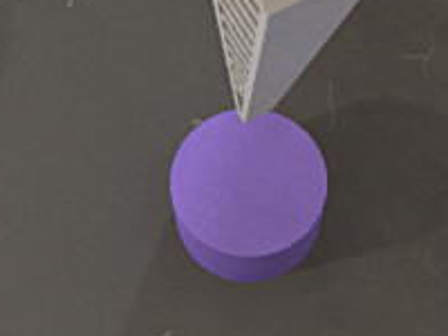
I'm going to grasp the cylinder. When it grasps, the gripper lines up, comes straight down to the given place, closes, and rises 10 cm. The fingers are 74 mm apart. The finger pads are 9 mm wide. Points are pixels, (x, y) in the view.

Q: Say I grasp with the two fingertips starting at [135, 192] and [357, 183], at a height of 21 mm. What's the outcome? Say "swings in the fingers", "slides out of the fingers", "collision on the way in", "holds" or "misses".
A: holds
